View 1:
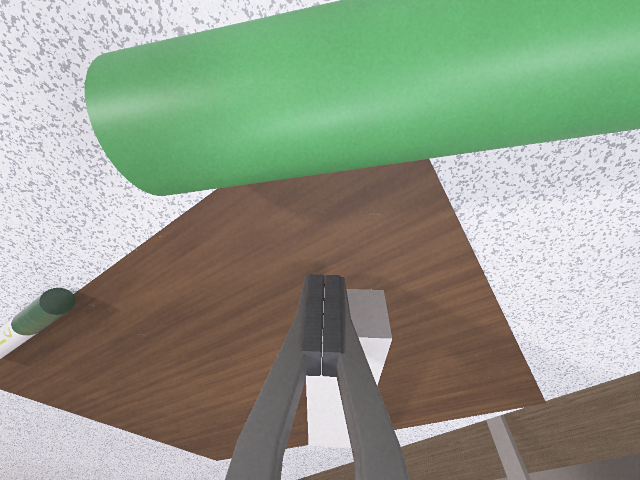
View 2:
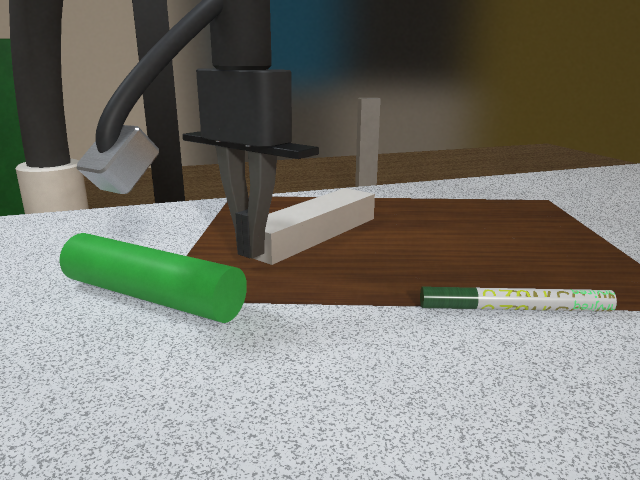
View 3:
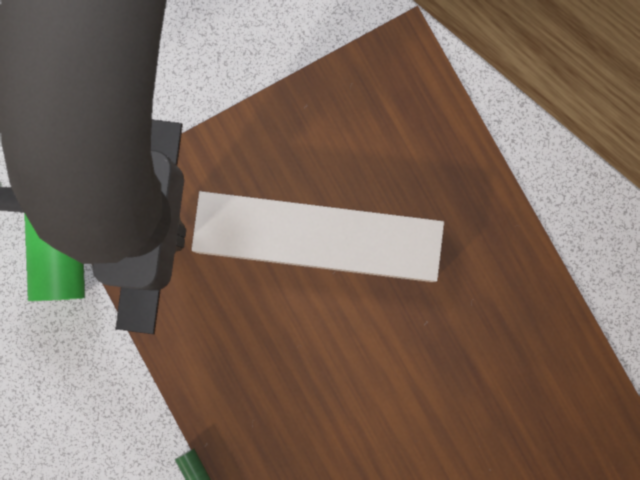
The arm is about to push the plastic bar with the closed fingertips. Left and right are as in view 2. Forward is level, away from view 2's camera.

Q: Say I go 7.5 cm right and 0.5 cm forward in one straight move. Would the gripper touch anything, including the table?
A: Yes
